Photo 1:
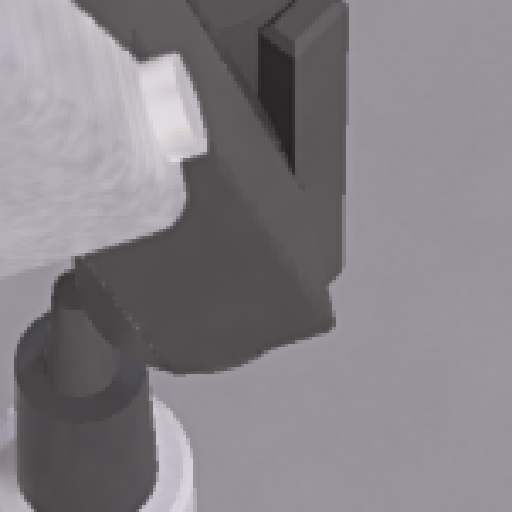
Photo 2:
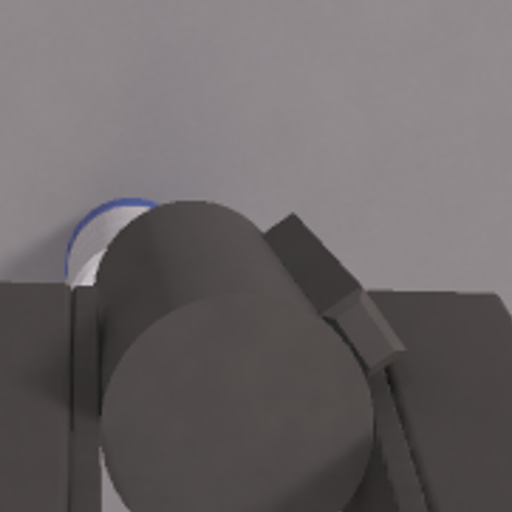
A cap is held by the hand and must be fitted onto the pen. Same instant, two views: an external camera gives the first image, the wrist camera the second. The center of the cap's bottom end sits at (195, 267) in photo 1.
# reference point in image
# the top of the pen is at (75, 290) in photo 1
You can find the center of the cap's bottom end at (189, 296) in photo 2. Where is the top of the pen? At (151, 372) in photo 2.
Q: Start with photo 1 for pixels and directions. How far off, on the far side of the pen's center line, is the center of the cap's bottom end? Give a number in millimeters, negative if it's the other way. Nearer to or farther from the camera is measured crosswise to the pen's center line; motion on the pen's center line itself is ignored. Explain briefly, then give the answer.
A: Leading end at (195, 267), pen at (75, 290)
Gap along the axis ≈ 4.8 mm
Pushed straight on, it lands at (196, 304)
Its miss has a component of 20.0 px nearer to the camera
Scale that way ≈ 15.86 px/mm
Offset = 20.0 / 15.86 = 1.3 mm
Answer: -1.3

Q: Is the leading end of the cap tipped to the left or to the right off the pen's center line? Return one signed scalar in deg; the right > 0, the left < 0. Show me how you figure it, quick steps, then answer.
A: Leading end at (195, 267)
10 mm back along its center line: (192, 186)
If it were straight, that would be at (192, 186)
The difference has a component of 0.0 px to the right
At about 18.47 px/mm, that's 0.0 / 18.47 = 0.0 mm
Its back end leans asin(0.0 / 10) = 0° that way
Answer: 0

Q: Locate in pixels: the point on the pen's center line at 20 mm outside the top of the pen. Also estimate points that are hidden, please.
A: (64, 127)

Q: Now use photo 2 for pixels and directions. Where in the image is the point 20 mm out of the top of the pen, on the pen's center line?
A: (163, 436)

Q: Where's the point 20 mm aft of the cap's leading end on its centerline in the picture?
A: (208, 351)

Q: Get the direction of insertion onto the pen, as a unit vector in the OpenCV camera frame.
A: [0.02, -0.25, 0.97]

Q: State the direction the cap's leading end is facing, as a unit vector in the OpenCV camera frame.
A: [0.02, -0.25, 0.97]

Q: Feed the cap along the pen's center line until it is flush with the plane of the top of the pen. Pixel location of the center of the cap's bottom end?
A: (185, 285)

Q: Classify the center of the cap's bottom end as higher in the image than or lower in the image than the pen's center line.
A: higher

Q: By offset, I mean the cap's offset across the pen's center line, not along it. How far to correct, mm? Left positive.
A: 2.4 mm
